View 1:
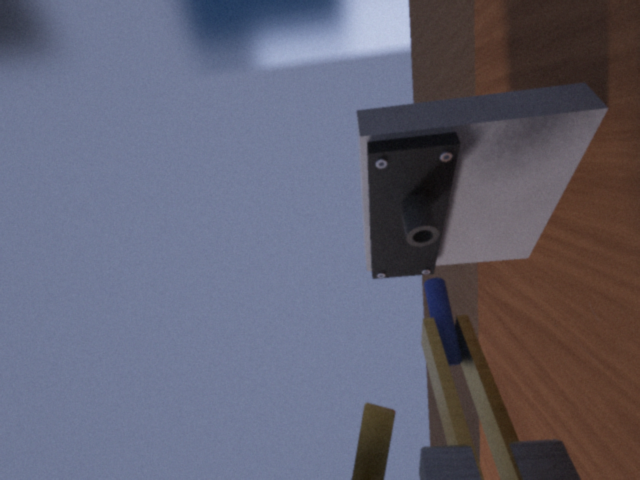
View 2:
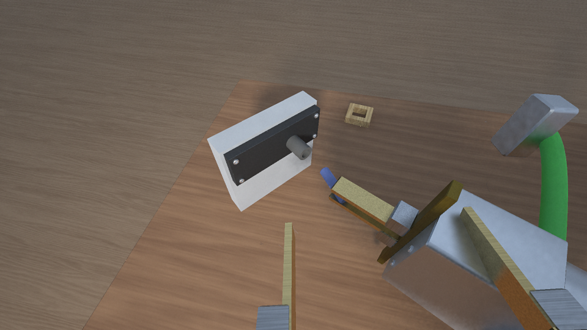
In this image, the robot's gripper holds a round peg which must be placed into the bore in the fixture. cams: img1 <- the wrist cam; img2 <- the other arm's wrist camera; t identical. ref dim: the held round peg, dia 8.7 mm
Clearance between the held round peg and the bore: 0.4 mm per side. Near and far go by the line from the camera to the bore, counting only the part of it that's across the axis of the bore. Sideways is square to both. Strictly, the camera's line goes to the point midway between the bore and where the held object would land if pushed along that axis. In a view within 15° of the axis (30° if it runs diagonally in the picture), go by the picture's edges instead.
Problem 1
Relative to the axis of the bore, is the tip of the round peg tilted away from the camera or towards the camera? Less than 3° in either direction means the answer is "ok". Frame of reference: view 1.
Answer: Towards
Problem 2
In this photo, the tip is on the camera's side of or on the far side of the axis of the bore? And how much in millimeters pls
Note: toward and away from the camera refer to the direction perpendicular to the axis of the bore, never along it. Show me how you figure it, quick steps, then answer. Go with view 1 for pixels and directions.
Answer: View 1: tip at (433, 280), bore at (422, 236)
View 2: tip at (323, 169), bore at (305, 153)
Let g be the gap along the axis, d the offset away from view 1's camera, and s the offset to the right in view 1
s ≈ 0.2 mm
In view 1 it looks 19.3 mm out along the axis: 0.79 g + 0.61 d = 19.3
In view 2 it looks 0.0 mm across the axis (down is positive): 0.95 d + 0.3 s = 0.0
Solving: g = 24.5 mm, d = -0.1 mm
=> 0.1 mm to the camera's side
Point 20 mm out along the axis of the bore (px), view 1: (431, 272)
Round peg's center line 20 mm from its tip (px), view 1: (443, 327)
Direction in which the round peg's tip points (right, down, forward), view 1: [-0.06, -0.90, 0.43]
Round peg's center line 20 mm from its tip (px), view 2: (335, 187)
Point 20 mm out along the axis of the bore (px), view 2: (320, 166)
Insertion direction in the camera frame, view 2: [-0.63, -0.61, 0.47]
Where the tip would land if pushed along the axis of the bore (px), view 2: (305, 153)
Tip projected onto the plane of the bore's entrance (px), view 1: (423, 236)
